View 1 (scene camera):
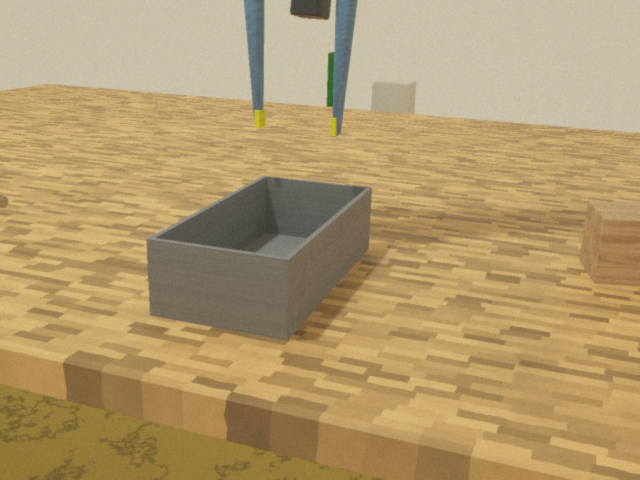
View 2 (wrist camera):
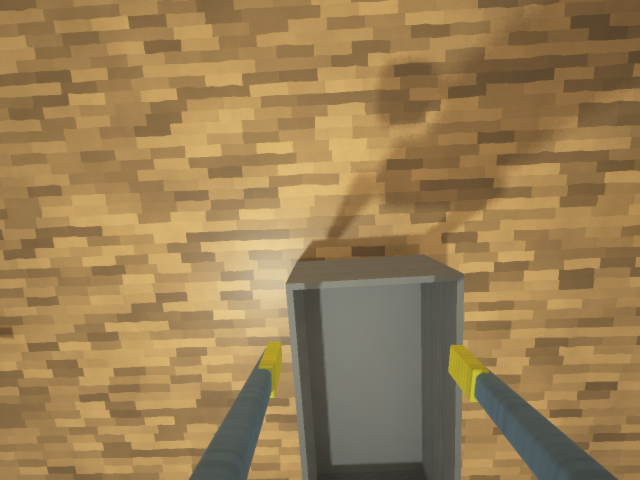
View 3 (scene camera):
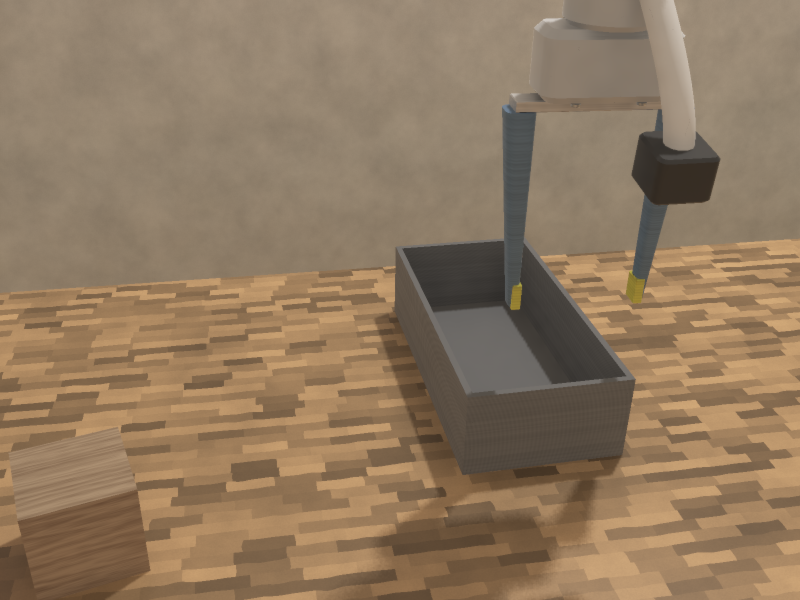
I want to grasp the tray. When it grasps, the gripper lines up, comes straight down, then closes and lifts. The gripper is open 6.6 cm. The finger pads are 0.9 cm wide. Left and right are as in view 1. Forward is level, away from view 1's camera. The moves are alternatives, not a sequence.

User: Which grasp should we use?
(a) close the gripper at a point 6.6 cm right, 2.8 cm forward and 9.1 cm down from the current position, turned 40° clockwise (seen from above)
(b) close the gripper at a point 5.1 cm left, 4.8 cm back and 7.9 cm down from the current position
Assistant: (b)

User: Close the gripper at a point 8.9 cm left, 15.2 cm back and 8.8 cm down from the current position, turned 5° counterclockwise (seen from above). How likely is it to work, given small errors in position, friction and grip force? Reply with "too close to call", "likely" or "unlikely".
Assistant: likely

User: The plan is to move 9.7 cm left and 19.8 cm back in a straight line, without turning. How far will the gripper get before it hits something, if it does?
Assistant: All the way

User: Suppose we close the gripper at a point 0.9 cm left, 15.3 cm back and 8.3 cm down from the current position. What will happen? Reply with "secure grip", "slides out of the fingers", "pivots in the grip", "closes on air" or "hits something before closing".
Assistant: secure grip

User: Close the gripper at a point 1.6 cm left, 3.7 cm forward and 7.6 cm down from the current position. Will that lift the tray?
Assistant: No.

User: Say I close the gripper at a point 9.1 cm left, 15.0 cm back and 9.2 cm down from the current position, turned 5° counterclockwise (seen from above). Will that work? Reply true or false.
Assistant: true

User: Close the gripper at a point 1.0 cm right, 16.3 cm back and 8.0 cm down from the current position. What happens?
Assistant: It's held firmly, and lifts cleanly.

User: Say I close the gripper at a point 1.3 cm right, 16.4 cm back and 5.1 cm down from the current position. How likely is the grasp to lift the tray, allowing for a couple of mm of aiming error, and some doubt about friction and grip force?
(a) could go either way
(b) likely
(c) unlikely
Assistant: a

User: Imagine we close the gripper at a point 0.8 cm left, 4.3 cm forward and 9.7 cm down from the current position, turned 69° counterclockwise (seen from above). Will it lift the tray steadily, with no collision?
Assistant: No.

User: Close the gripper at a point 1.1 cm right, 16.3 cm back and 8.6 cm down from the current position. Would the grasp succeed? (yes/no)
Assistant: yes
